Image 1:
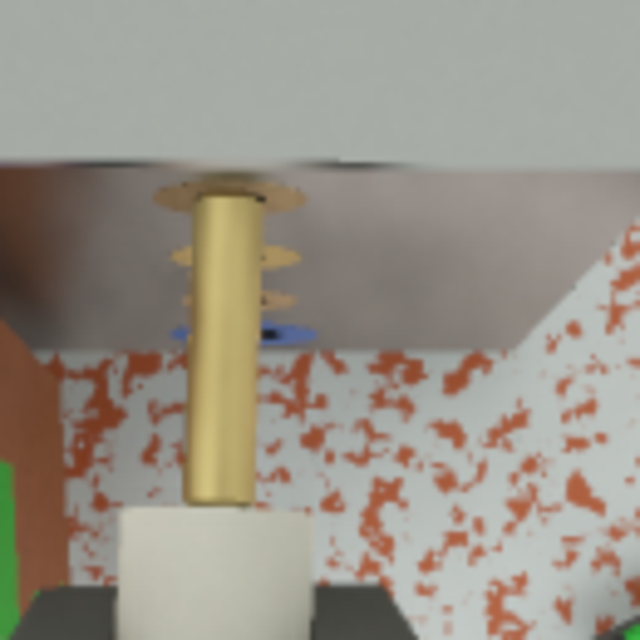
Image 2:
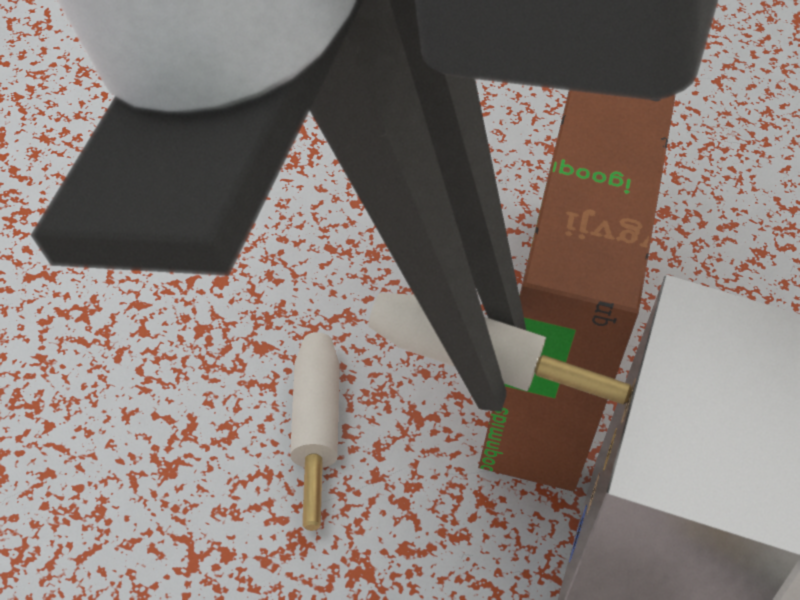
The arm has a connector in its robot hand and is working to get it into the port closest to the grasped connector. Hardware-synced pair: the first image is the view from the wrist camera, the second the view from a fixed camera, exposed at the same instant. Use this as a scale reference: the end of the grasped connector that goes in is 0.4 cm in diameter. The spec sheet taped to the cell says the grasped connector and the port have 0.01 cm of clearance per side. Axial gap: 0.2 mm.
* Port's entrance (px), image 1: [230, 198]
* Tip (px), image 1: [228, 194]
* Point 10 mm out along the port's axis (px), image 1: [228, 369]
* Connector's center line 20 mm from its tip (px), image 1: [216, 550]
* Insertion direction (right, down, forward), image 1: [0.00, -0.98, 0.20]
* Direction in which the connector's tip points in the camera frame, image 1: [0.02, -0.98, 0.21]
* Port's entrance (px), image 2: [628, 401]
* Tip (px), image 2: [629, 395]
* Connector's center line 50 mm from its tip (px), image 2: [375, 310]
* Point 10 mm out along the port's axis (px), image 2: [576, 385]
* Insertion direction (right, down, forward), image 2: [0.95, 0.29, -0.12]
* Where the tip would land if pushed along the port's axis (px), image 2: [630, 395]
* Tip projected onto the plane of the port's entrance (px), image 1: [228, 191]
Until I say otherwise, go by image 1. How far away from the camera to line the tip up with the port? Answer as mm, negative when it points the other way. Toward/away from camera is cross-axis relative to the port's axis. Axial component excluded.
2
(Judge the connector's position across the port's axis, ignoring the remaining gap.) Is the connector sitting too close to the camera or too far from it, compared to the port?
Too close
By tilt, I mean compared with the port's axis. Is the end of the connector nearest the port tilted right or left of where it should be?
right
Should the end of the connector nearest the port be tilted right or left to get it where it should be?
left
